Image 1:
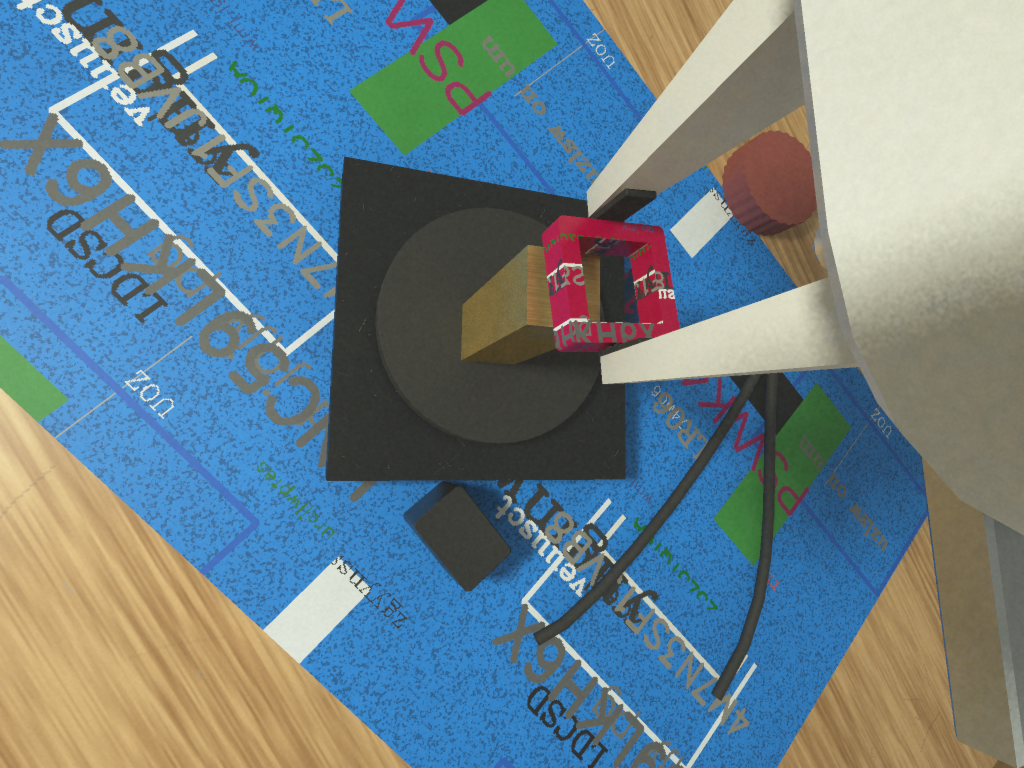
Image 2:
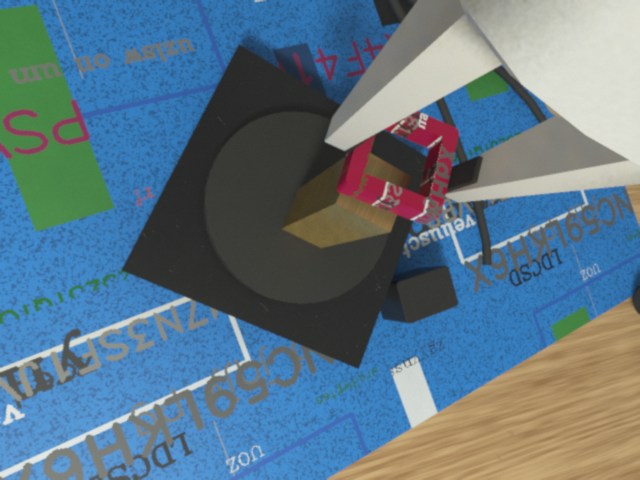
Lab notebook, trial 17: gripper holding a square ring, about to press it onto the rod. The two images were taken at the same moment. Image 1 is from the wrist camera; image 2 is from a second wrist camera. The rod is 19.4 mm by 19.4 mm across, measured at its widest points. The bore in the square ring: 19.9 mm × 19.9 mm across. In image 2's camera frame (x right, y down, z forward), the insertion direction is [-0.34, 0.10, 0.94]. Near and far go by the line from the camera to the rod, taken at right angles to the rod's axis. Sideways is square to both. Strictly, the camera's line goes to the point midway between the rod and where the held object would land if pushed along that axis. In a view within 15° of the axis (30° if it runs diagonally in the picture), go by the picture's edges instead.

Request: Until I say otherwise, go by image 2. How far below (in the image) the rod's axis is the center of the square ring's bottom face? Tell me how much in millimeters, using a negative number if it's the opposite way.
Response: -4.3
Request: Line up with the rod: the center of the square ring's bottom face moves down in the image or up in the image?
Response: Down
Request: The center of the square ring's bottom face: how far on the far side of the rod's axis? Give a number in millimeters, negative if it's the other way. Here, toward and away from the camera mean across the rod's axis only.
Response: 7.0
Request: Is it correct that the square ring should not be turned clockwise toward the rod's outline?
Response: No
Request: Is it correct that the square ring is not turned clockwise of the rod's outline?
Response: Yes
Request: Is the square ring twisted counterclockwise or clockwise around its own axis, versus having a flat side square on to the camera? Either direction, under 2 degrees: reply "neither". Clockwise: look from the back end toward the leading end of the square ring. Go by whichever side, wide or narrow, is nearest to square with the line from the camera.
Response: Counterclockwise
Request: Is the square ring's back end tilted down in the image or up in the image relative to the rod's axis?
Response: Up
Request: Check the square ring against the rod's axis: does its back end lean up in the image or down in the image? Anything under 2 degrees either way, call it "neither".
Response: Up
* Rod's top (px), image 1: [564, 288]
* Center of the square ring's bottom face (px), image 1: [601, 293]
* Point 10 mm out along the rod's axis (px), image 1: [583, 277]
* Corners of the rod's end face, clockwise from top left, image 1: [527, 244], [600, 255], [600, 331], [526, 324]
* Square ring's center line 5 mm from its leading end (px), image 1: [613, 285]
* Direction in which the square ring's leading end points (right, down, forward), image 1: [-0.40, 0.20, 0.90]
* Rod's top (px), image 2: [374, 189]
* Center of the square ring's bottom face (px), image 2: [392, 165]
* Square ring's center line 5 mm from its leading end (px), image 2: [400, 158]
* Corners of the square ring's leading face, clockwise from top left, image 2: [360, 105], [445, 140], [425, 226], [335, 191]
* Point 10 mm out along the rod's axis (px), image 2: [391, 182]
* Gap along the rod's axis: 3.6 mm
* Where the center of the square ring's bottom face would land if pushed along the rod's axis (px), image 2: [387, 168]
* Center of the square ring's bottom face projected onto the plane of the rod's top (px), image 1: [594, 296]
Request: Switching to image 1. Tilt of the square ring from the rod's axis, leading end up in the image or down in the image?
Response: Down
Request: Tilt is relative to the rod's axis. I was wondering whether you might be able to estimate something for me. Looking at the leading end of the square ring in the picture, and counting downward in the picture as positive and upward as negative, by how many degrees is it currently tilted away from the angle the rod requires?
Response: +3.2°
